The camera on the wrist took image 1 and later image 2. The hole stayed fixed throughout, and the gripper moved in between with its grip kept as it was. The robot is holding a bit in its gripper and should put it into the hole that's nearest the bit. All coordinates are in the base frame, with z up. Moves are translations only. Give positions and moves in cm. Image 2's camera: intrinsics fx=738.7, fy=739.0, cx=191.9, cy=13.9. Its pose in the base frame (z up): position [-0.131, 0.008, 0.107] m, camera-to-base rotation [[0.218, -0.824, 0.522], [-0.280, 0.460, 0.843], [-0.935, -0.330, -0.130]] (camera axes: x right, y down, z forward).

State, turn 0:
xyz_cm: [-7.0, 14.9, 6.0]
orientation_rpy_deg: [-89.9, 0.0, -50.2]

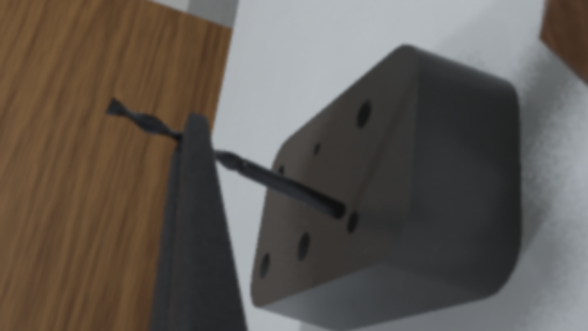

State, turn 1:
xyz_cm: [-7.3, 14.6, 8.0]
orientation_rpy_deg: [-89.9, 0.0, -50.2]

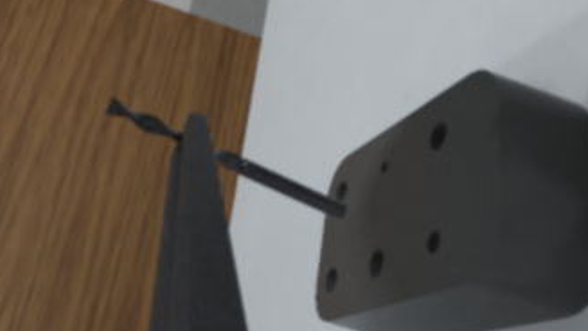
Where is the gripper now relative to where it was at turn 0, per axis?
[-0.3, -0.3, 2.0]

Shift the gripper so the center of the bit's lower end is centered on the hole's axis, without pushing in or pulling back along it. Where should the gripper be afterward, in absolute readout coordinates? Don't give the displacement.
[-7.3, 14.7, 8.0]
